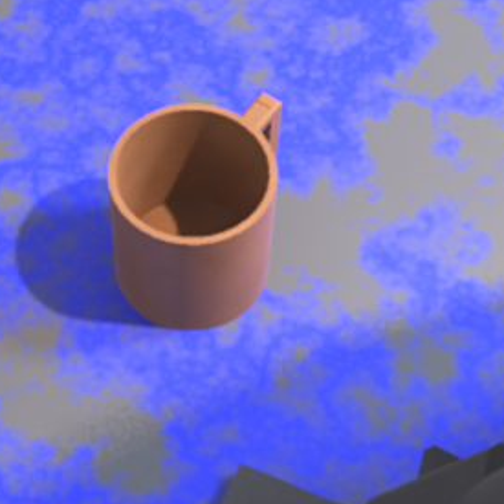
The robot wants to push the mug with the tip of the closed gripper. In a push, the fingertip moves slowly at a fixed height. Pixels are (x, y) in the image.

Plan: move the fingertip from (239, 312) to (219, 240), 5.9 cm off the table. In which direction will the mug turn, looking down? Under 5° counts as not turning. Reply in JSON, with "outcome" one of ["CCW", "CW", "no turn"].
{"outcome": "no turn"}
